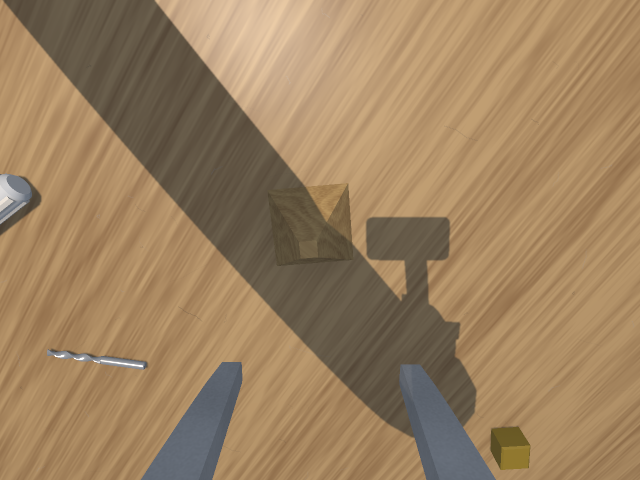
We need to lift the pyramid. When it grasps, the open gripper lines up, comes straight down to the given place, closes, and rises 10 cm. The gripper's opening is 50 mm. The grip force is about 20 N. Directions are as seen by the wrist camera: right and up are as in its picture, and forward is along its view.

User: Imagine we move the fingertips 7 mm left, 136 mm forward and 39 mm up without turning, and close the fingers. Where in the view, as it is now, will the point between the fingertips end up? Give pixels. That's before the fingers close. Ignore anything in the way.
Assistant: (310, 244)

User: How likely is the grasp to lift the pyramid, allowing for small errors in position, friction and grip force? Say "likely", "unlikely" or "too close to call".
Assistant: likely

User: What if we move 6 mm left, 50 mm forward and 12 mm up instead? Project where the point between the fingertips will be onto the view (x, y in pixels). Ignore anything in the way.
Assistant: (307, 307)

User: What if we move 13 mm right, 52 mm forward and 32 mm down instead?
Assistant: (349, 403)
